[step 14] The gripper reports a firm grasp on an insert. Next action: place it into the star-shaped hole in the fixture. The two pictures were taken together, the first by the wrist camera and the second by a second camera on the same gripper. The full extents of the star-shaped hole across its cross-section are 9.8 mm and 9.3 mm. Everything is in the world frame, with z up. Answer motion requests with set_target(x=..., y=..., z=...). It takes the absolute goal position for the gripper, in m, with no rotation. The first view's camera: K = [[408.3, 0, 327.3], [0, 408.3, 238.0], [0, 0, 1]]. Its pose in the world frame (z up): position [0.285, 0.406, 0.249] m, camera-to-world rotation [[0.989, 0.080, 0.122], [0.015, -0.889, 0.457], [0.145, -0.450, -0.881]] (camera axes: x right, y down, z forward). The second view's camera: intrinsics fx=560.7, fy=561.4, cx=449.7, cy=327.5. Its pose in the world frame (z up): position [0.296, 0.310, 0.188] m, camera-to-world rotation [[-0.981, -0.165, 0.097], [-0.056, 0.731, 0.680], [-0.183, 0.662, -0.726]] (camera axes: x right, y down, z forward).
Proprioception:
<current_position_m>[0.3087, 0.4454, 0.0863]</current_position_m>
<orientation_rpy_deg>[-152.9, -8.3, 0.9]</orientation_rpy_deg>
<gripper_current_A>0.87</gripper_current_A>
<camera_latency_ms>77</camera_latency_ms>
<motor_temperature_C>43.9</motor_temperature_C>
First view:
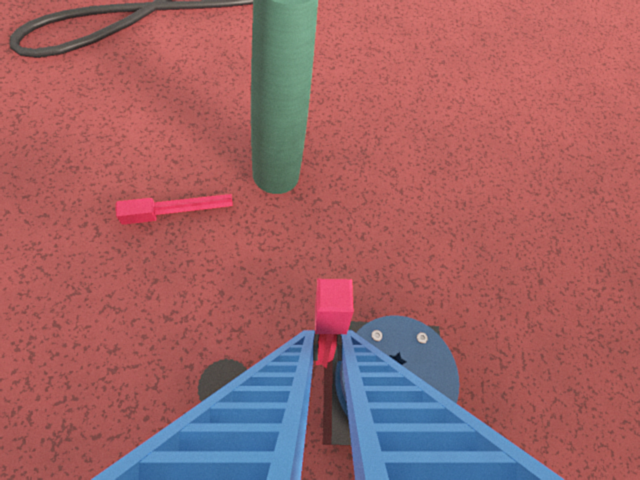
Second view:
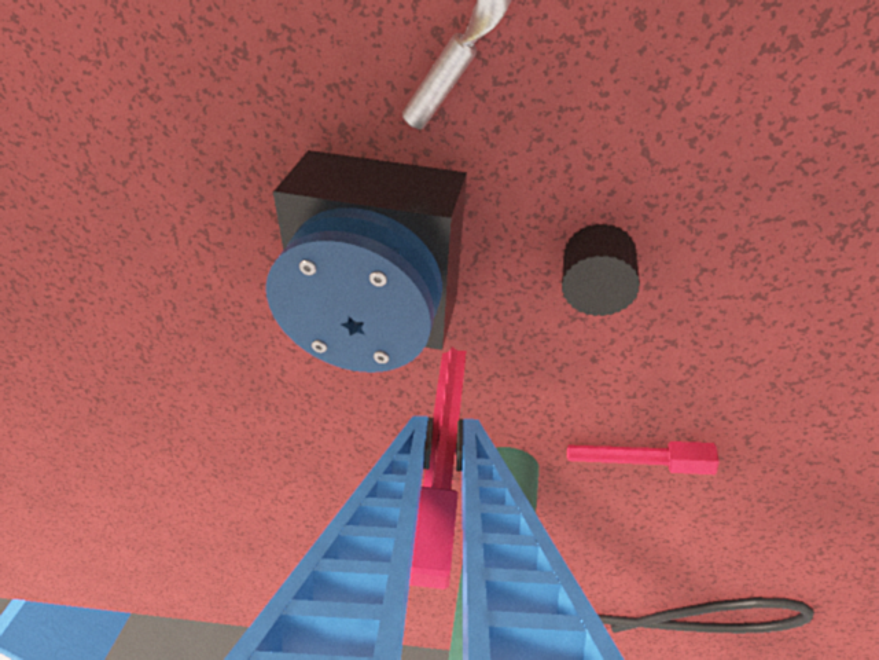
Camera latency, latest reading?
77 ms

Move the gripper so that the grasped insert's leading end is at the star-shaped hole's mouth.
set_target(x=0.3457, y=0.4473, z=0.0797)

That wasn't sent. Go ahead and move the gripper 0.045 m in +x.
set_target(x=0.3537, y=0.4454, z=0.0863)
